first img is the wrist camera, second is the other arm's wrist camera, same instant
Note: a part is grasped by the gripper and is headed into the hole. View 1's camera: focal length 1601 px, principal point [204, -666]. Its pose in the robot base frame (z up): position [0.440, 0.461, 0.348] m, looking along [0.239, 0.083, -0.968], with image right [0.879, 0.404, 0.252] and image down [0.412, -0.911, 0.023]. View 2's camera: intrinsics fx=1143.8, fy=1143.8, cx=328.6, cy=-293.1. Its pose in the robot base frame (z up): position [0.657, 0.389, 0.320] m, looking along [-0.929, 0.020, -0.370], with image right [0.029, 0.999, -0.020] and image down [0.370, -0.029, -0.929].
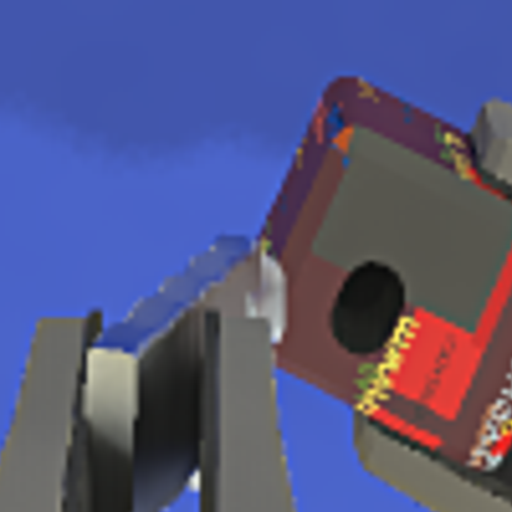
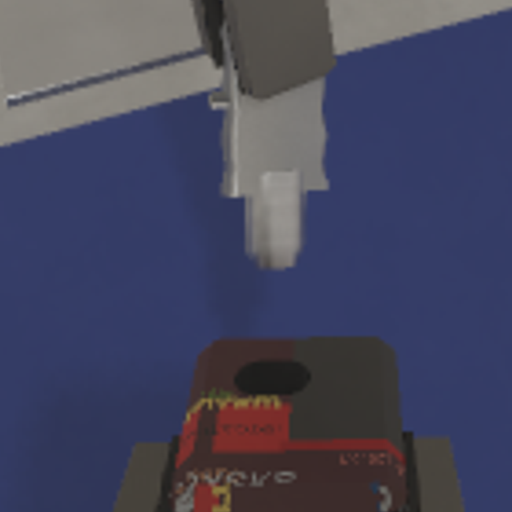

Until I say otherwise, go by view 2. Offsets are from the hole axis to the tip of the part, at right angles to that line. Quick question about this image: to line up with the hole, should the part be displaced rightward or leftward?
It should be displaced leftward.
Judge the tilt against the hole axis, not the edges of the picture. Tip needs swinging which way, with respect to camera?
Away from the camera.
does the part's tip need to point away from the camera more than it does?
yes
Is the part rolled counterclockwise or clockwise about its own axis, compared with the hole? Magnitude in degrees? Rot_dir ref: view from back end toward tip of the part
26.3 degrees counterclockwise
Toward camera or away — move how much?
13.0 mm toward the camera.
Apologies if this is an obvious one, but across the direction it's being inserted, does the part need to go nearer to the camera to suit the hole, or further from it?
nearer
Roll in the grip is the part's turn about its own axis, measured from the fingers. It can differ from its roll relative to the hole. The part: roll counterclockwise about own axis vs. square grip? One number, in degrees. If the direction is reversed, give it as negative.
-1.5
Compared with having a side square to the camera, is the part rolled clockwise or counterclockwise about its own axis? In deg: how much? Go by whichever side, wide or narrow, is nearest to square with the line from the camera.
22.6 degrees counterclockwise
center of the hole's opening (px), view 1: [367, 308]
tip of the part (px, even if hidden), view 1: [266, 291]
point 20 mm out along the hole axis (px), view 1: [382, 406]
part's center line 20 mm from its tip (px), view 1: [205, 352]
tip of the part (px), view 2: [275, 265]
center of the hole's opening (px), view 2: [272, 377]
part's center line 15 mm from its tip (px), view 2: [274, 156]
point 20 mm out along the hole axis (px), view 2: [267, 236]
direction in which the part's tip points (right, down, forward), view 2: [0.02, 0.96, -0.28]
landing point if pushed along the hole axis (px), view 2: [276, 319]
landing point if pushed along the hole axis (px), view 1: [265, 256]
